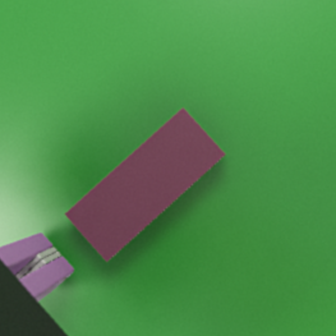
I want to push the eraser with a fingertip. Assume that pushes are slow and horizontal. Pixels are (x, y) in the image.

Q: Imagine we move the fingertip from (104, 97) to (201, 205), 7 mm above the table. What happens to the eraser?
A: It slides, and turns clockwise by about 60° (seen from above).
